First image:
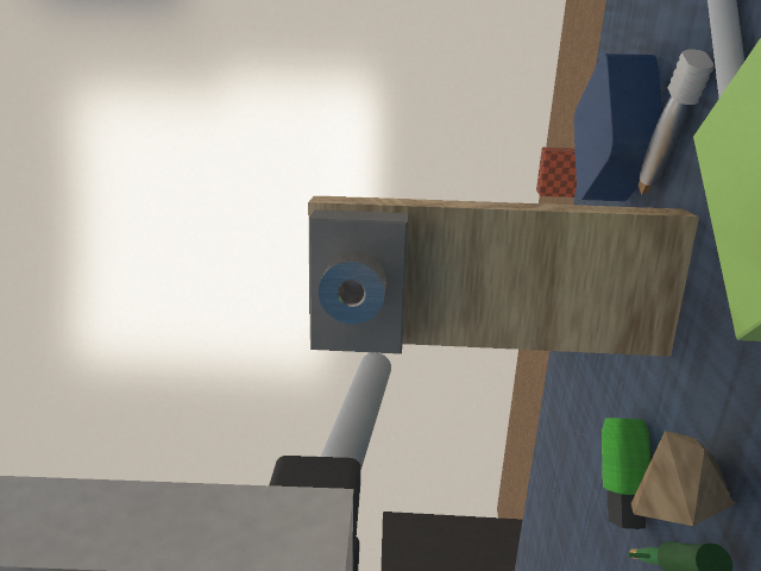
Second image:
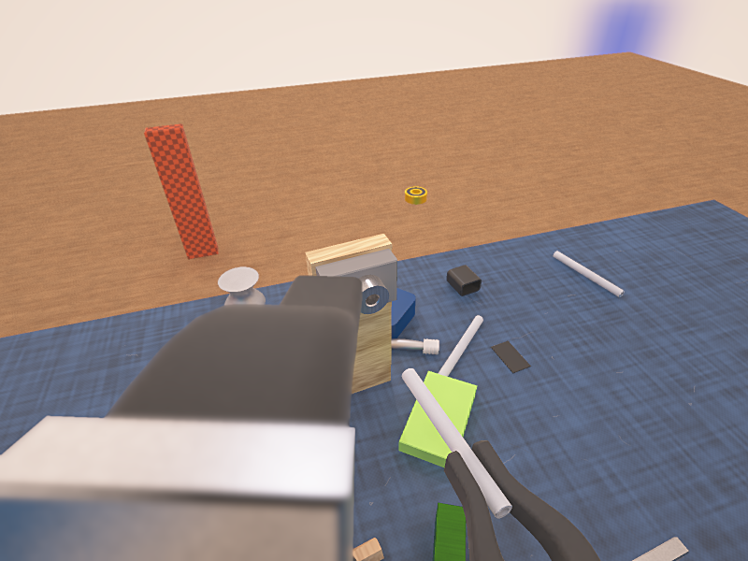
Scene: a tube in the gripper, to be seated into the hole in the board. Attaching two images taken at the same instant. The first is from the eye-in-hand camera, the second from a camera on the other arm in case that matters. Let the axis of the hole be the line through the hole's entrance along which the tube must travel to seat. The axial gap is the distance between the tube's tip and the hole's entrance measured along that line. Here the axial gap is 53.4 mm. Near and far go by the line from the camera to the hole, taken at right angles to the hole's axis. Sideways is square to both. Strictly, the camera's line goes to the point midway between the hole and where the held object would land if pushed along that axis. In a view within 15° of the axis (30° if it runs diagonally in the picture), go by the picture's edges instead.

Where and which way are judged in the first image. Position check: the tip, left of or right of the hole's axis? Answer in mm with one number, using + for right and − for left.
11.3
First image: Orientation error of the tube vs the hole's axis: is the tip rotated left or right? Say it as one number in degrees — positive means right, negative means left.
6
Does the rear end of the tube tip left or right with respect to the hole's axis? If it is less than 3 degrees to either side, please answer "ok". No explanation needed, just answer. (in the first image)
Left
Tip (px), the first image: (375, 367)
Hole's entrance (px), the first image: (351, 293)
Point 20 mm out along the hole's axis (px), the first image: (345, 315)
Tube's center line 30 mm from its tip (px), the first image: (353, 427)
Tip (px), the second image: (408, 374)
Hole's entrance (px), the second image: (372, 300)
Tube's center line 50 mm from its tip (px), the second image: (456, 443)
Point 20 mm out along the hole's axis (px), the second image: (385, 320)
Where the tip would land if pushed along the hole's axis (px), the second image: (372, 313)
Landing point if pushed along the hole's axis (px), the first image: (384, 295)
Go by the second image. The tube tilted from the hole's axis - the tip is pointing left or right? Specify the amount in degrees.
Left, 3 degrees
